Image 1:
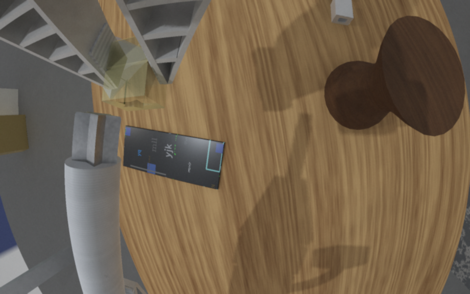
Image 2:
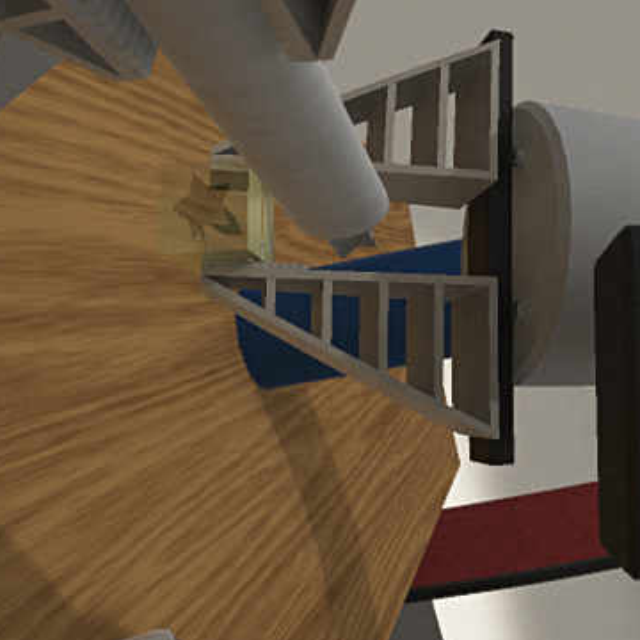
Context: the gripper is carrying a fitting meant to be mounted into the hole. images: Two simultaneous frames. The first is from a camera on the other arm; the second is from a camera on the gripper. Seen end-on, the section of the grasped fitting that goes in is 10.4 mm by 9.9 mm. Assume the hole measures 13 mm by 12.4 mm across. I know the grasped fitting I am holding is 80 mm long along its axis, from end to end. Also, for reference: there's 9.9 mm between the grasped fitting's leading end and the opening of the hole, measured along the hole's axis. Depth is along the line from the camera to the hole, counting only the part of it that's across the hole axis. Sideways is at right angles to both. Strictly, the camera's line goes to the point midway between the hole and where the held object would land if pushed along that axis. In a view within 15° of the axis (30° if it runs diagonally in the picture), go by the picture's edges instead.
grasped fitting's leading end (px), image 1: (98, 113)
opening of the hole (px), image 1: (134, 104)
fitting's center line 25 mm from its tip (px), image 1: (94, 218)
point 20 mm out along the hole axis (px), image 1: (133, 159)
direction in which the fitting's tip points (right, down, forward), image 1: [0.18, -0.98, -0.11]
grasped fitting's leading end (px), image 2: (354, 231)
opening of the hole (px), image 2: (202, 205)
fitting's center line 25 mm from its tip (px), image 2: (310, 162)
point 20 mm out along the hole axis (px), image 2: (167, 177)
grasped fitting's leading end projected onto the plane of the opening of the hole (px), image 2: (361, 242)
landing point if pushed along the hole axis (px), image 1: (103, 70)
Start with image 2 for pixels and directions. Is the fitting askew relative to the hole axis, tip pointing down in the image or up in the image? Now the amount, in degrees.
11 degrees down
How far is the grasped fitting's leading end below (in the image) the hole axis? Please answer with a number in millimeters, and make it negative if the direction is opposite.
6.4
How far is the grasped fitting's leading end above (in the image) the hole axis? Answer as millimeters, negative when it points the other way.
-6.4
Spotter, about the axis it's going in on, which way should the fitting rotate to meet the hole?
Counterclockwise
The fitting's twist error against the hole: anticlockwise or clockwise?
The twist error is clockwise.
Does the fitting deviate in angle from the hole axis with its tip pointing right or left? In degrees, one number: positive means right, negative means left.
9
